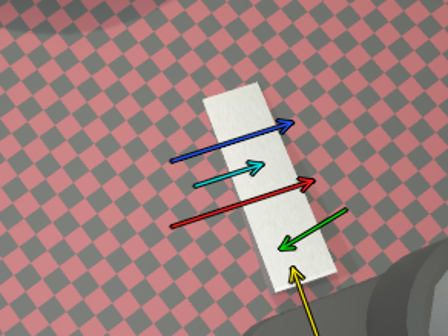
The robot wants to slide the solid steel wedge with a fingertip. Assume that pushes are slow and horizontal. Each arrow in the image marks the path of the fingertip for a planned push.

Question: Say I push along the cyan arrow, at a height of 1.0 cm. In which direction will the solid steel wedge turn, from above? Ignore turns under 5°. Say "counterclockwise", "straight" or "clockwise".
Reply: clockwise

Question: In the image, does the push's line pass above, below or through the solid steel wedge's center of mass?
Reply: Above it

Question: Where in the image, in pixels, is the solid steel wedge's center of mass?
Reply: (274, 209)
